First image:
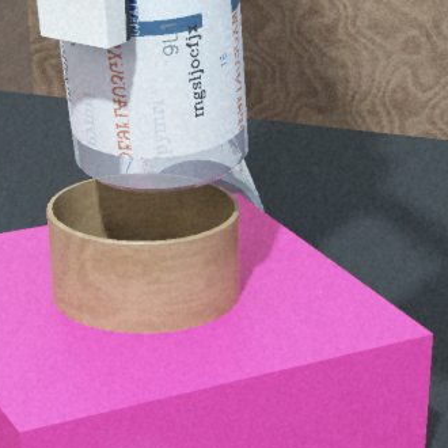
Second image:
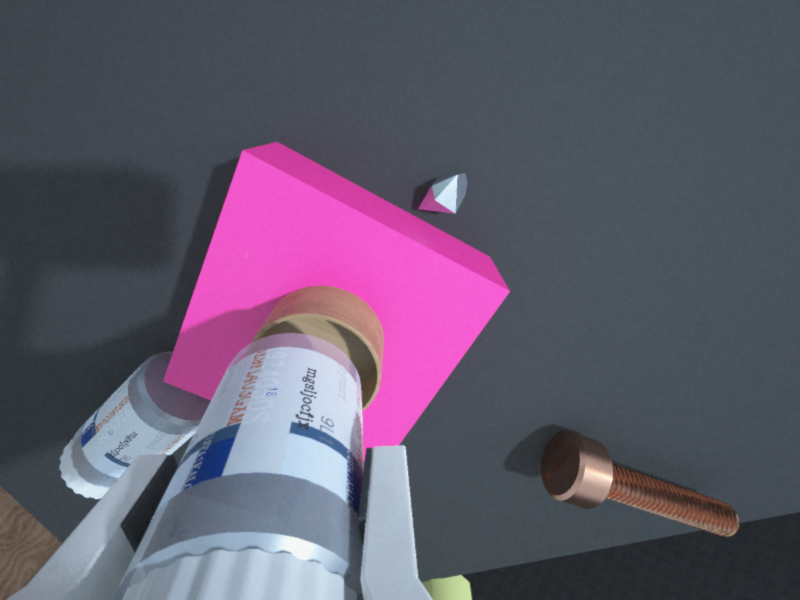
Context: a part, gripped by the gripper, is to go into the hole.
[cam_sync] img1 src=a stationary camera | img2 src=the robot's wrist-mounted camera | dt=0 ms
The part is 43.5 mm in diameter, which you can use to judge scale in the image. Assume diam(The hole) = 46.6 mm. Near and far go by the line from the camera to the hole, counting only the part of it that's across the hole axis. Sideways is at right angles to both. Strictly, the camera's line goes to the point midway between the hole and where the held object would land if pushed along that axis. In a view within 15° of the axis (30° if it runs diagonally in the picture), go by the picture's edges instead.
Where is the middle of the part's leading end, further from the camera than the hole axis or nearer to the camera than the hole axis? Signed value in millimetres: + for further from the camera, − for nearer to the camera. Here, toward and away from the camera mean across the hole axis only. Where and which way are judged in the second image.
-2.6
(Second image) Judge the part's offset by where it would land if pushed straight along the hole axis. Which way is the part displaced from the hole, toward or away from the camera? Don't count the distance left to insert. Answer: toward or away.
toward
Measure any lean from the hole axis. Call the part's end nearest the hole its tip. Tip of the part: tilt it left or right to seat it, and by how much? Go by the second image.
Right by 6°
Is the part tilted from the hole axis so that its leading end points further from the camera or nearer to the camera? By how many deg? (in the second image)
Further, 3 deg
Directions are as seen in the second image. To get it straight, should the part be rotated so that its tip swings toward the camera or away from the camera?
Toward the camera
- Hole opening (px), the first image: x=144, y=205
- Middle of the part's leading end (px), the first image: x=162, y=156
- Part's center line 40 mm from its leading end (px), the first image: x=148, y=3
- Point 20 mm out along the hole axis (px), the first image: x=141, y=131
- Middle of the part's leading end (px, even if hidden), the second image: x=294, y=387
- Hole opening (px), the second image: x=313, y=374
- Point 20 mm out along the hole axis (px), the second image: x=300, y=411
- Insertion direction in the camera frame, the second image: [0.01, -0.43, 0.90]
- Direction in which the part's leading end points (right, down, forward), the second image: [-0.10, -0.41, 0.90]
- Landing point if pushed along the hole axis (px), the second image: x=303, y=364
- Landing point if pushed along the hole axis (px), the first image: x=164, y=205
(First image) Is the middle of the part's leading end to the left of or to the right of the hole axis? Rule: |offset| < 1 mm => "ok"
Right
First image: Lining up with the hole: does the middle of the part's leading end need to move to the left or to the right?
Left
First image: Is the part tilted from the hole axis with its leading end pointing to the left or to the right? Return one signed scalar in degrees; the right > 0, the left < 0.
4
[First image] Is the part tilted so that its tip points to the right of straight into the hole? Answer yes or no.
yes
